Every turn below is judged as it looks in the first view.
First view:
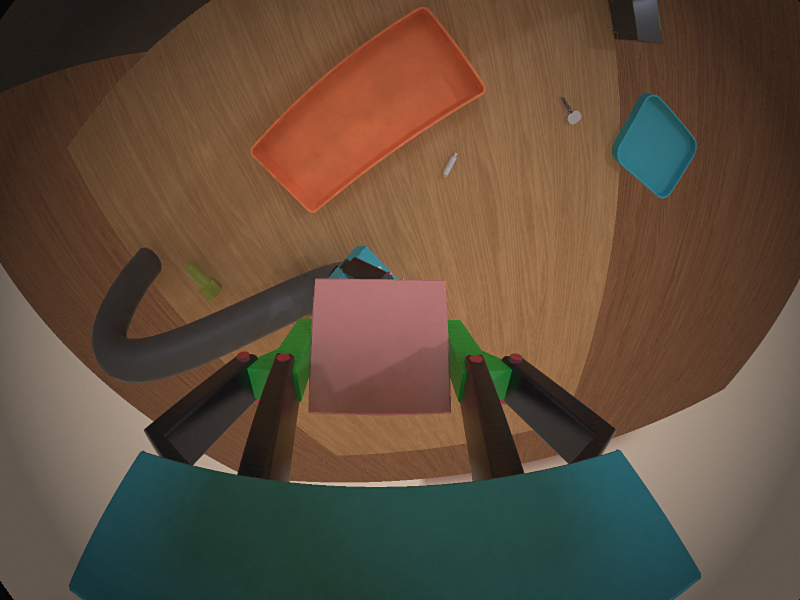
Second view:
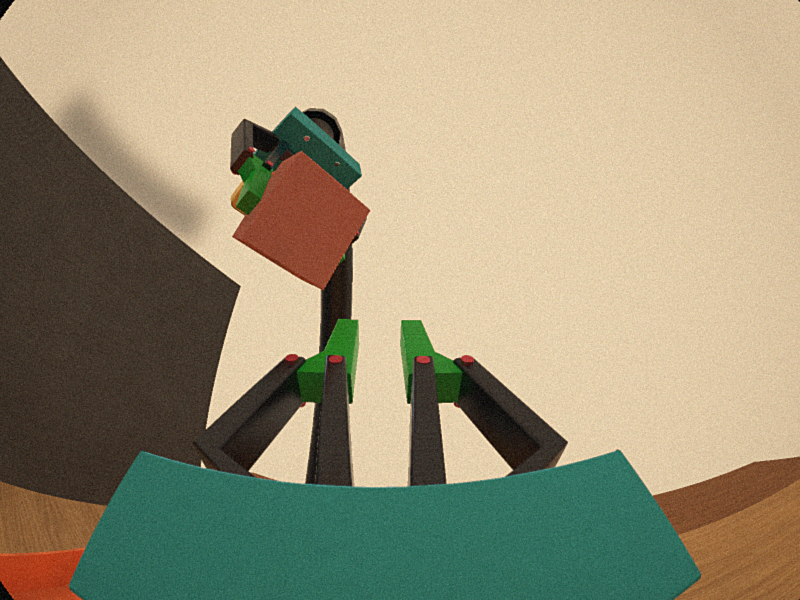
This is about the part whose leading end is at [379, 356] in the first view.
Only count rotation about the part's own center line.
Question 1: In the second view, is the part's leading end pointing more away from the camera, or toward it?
Toward

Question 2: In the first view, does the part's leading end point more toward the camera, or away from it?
Away
